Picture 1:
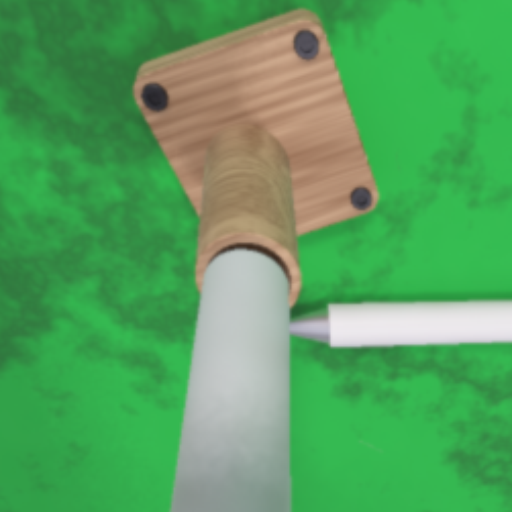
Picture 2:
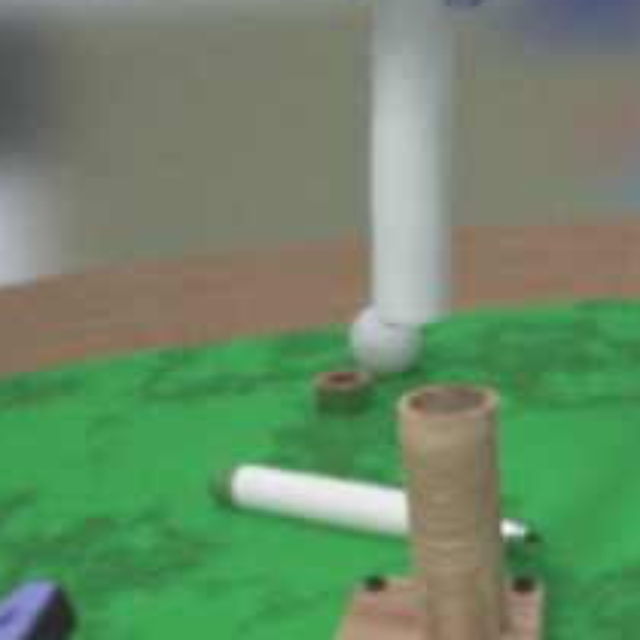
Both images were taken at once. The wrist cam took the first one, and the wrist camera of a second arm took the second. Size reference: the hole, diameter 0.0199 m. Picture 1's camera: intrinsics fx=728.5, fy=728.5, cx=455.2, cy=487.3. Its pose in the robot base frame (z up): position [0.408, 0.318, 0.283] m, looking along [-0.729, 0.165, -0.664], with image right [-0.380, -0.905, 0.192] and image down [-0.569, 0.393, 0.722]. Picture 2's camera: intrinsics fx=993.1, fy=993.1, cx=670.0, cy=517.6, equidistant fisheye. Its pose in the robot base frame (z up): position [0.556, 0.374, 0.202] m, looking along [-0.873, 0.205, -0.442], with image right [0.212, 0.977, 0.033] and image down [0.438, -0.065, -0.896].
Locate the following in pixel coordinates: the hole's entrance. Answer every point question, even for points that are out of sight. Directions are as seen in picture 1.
(249, 281)

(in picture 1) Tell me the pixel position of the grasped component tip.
(246, 284)

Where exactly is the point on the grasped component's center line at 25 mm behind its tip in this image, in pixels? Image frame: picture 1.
(241, 359)

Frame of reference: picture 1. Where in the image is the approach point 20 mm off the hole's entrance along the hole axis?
(249, 329)

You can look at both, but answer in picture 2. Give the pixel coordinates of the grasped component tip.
(411, 319)

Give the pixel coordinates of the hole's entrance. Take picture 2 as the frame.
(447, 400)

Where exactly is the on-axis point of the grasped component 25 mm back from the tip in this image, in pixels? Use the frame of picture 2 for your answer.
(411, 207)

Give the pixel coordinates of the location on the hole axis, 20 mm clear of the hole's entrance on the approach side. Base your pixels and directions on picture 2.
(444, 320)

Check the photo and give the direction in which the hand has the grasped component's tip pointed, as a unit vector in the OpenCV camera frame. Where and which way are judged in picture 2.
[-0.07, 0.89, 0.45]

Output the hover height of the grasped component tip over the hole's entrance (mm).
24 mm

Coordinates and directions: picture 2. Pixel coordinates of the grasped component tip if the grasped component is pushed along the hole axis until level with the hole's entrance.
(417, 418)

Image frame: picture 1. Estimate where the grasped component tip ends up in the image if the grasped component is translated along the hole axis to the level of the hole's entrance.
(246, 228)

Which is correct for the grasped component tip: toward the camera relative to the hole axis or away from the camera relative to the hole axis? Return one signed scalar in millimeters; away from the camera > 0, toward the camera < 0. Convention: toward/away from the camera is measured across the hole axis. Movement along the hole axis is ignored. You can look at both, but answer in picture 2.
-11

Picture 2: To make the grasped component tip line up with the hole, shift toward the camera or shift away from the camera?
Away

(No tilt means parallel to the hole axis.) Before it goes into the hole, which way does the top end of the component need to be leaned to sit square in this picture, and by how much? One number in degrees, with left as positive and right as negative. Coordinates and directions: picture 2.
2°

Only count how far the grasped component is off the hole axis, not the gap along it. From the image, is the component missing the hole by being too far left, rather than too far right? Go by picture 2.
Yes

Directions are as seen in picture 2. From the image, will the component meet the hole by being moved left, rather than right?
No

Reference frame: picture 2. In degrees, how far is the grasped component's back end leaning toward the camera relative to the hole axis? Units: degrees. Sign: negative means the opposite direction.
1

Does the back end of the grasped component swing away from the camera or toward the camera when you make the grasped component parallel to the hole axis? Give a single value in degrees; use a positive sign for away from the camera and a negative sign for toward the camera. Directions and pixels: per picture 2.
1
